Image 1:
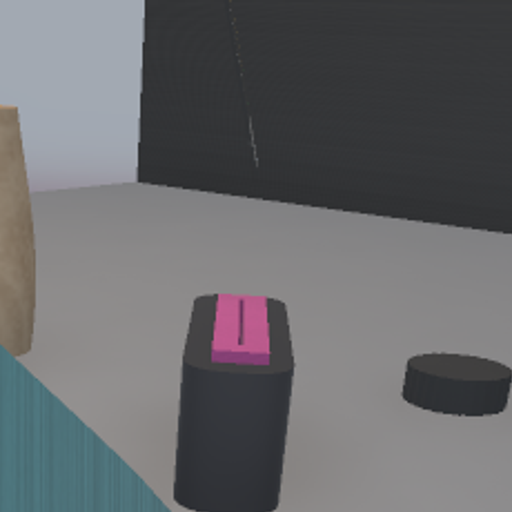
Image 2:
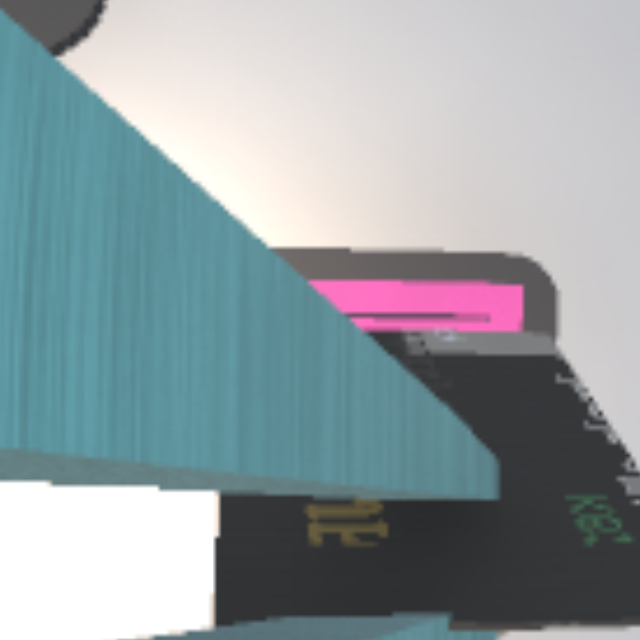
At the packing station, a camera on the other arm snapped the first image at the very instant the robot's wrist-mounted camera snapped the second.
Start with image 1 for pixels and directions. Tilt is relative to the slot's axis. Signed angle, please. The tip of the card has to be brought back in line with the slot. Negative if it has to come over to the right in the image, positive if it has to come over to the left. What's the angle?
16°
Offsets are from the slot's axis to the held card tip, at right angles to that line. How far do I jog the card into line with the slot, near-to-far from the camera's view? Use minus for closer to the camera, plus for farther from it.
+2 mm
